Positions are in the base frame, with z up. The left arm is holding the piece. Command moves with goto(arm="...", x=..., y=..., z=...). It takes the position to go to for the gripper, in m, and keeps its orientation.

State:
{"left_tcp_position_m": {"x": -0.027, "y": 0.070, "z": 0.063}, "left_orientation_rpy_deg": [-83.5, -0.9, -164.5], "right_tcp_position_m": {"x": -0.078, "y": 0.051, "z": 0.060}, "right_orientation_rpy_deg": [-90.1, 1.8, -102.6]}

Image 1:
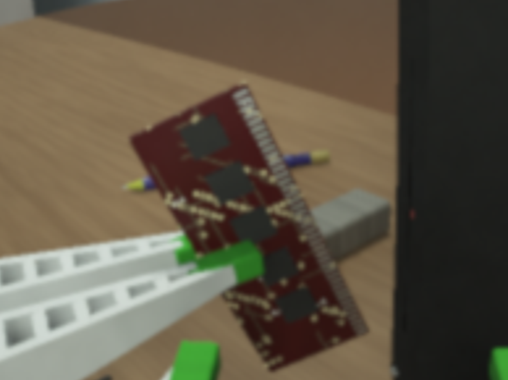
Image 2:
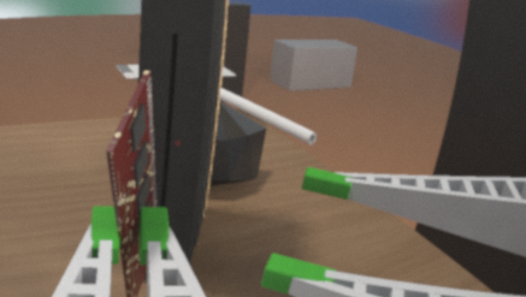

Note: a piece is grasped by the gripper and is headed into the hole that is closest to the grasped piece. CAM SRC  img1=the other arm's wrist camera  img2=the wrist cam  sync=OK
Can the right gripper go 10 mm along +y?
goto(arm="right", x=-0.078, y=0.061, z=0.060)
